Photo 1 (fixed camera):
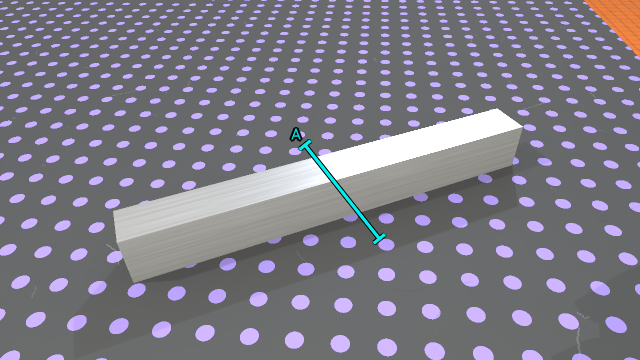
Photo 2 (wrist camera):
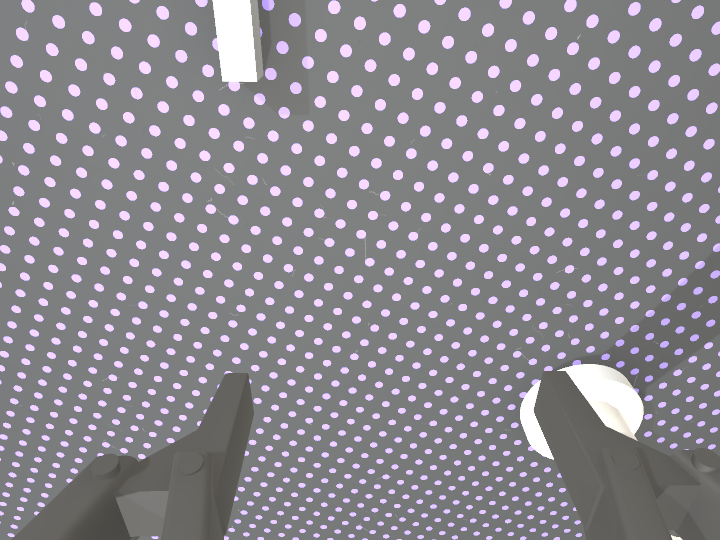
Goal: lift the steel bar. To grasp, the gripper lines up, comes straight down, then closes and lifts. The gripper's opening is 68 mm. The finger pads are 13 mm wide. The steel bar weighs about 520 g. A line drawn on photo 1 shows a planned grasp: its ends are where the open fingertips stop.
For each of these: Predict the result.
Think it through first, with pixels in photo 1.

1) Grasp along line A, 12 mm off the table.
Open fingertips: [304, 145] and [379, 238]
Way in: clear.
The fingers overlap it by 10 mm from their tips.
Width at the pads: 17 mm
Once gripped, the pads press on it head-on.
Weight: about 520 g
Center of mass: [337, 185], 1 mm horizontally from the middle of where it's gripped
The pads can hold that.
Answer: It's held firmly, and lifts cleanly.
